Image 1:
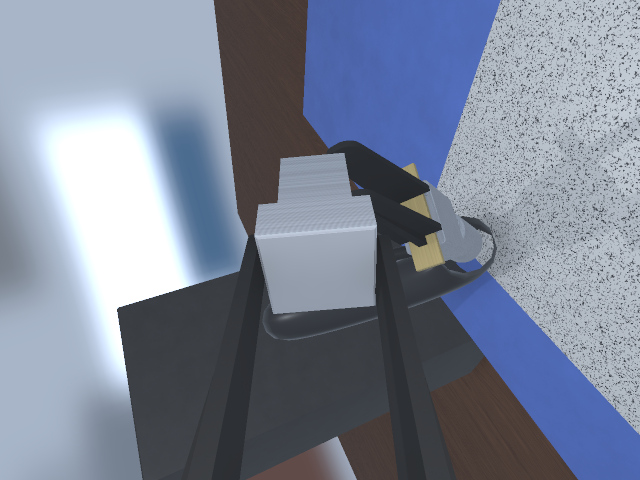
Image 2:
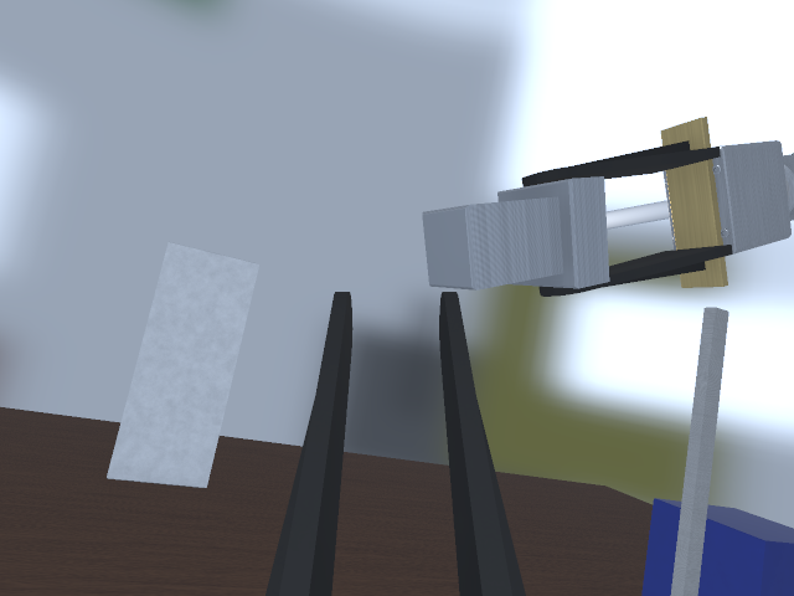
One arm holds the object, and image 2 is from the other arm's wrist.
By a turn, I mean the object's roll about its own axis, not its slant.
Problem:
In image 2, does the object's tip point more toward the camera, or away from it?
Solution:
toward
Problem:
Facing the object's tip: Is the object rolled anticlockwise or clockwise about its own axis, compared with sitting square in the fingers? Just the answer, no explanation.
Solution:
clockwise
